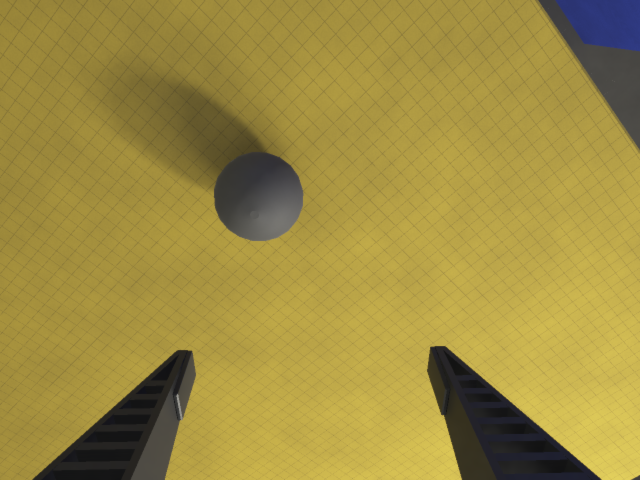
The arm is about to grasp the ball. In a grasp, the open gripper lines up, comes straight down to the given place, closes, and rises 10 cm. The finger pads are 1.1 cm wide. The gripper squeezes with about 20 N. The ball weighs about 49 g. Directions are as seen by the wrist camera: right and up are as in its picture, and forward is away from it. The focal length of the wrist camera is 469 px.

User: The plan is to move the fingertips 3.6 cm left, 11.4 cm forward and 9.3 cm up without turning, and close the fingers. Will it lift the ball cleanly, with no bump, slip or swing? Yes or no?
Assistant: No

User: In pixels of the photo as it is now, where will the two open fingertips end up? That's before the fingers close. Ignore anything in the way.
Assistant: (185, 151) and (321, 150)
